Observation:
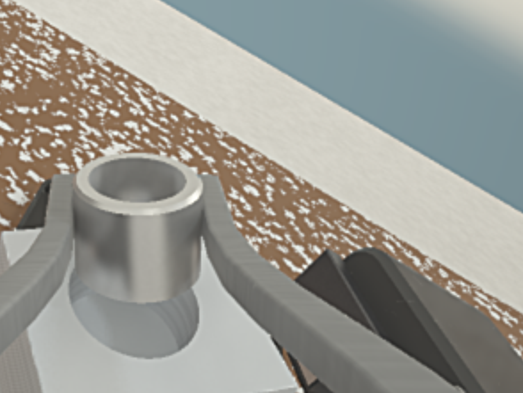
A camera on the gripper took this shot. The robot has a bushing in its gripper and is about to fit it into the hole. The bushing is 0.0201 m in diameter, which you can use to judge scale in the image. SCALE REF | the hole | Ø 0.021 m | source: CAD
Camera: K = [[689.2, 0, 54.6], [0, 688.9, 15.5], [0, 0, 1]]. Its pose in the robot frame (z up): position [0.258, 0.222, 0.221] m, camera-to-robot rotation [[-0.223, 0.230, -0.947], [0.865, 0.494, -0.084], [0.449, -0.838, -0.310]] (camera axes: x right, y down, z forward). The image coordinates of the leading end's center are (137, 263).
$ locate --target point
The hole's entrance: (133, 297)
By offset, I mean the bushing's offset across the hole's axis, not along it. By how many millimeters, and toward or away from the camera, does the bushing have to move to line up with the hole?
3.7 mm toward the camera.
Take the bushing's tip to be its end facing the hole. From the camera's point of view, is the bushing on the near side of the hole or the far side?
The far side.
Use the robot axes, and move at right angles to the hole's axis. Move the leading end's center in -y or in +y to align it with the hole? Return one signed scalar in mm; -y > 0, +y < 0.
-1.1
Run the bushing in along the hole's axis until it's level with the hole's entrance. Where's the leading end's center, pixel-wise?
(132, 277)
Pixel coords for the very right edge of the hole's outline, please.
(198, 324)
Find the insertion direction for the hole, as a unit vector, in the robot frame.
[-0.21, 0.24, -0.95]
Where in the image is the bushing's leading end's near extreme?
(120, 300)
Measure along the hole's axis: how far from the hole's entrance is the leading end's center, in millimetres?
3.4 mm
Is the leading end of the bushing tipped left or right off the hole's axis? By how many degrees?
16° right
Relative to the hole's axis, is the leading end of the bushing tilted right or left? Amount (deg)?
16° right
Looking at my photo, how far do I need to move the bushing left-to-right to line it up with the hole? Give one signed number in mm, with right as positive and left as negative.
+1.2 mm
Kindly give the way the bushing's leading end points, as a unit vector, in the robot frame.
[0.00, 0.49, -0.87]
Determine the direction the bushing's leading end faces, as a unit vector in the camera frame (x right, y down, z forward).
[0.03, 0.97, 0.23]
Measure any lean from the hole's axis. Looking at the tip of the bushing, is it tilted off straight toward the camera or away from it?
Toward
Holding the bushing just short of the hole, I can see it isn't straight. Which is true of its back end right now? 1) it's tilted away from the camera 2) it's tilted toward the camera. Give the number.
1
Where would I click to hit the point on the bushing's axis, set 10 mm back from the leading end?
(136, 206)
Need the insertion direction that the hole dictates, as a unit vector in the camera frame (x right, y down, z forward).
[-0.17, 0.87, 0.47]
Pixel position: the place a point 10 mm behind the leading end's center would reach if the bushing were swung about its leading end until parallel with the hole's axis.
(151, 217)
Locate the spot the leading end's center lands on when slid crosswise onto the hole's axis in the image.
(138, 282)
